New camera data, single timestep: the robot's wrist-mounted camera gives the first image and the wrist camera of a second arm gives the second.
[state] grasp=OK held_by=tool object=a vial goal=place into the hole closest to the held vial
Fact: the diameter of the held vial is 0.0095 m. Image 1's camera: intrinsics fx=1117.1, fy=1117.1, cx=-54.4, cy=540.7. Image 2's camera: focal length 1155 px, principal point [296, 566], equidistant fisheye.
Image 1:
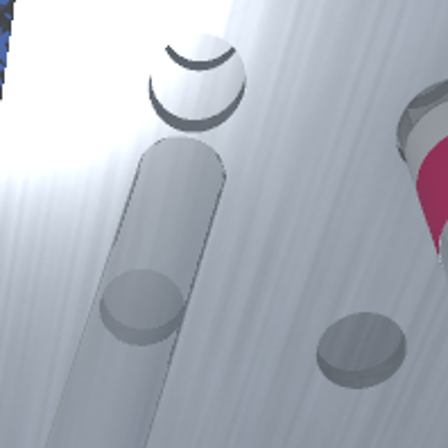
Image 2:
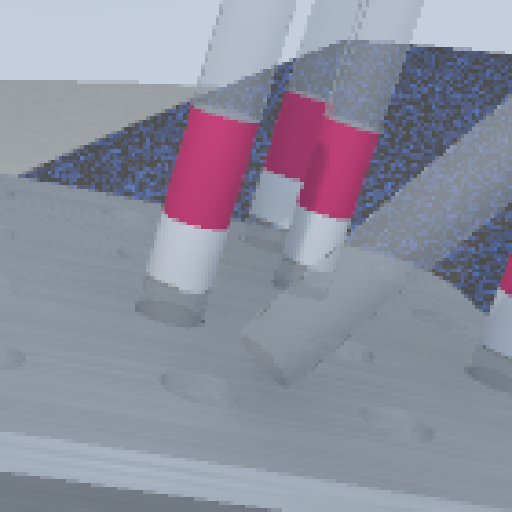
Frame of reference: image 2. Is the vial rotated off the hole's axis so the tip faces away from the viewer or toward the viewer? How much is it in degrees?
toward, 4.2°

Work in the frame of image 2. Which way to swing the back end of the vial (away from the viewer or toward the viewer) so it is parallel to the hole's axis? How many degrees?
toward, 4.2°

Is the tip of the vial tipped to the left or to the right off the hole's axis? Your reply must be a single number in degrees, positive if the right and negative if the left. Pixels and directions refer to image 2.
-30.7

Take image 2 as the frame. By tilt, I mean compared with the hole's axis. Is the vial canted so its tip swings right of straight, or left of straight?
Left

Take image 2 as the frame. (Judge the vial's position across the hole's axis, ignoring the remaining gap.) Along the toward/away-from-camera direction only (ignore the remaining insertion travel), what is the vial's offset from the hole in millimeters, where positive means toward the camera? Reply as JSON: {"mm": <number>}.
{"mm": -3}

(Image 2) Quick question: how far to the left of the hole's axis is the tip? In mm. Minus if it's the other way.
-7
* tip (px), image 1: [184, 165]
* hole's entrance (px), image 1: [196, 84]
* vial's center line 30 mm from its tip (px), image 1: [110, 397]
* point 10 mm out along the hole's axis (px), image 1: [193, 112]
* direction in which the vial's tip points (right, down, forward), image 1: [0.32, -0.89, 0.34]
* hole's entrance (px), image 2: [200, 388]
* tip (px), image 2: [264, 360]
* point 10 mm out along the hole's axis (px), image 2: [221, 314]
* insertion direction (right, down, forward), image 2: [-0.29, 0.84, 0.47]
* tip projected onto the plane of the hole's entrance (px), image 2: [253, 395]
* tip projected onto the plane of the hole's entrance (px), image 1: [185, 150]

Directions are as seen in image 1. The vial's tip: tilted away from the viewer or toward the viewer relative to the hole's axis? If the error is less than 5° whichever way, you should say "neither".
toward

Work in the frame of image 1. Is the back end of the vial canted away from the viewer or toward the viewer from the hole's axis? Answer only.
away
